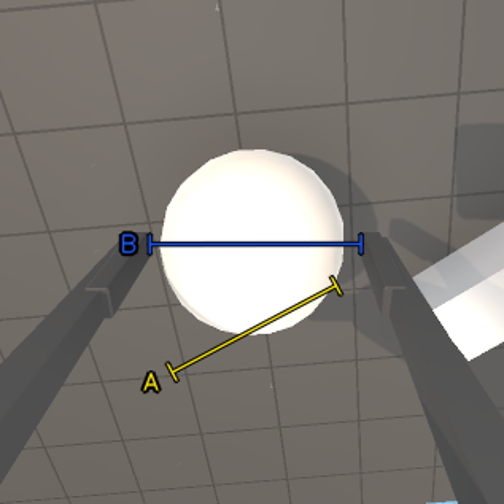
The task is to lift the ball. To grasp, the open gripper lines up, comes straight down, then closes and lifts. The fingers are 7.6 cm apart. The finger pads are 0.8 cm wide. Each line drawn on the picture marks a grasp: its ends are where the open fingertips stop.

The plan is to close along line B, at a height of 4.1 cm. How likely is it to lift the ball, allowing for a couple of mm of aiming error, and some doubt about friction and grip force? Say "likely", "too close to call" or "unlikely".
likely
